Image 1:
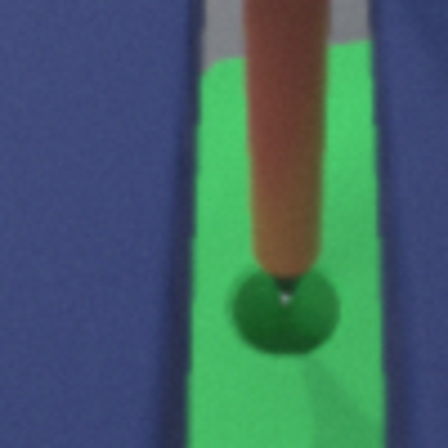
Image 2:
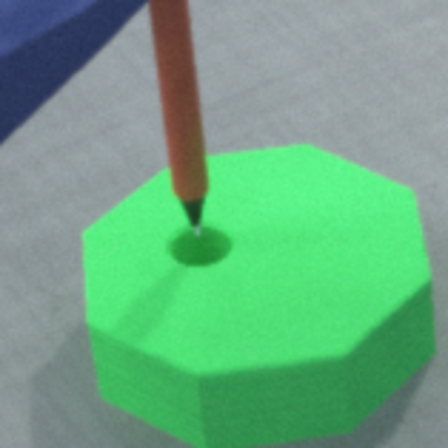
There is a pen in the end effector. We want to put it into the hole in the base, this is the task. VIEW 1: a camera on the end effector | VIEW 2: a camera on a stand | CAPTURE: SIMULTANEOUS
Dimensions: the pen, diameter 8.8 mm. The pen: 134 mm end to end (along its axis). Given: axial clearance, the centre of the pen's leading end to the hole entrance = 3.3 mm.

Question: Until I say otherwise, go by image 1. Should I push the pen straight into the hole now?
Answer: Yes. It's lined up and straight, so push it straight in.
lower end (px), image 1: x=286, y=298
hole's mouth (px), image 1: x=286, y=305
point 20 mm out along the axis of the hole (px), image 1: x=285, y=229
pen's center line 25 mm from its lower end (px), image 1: x=286, y=198
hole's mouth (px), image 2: x=200, y=243
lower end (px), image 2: x=196, y=234
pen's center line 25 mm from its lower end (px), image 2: x=186, y=151
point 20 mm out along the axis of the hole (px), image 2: x=191, y=177
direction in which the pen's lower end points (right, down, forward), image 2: [-0.01, 0.79, 0.61]
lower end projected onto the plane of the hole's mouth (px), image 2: x=198, y=245
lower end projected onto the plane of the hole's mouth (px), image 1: x=286, y=310
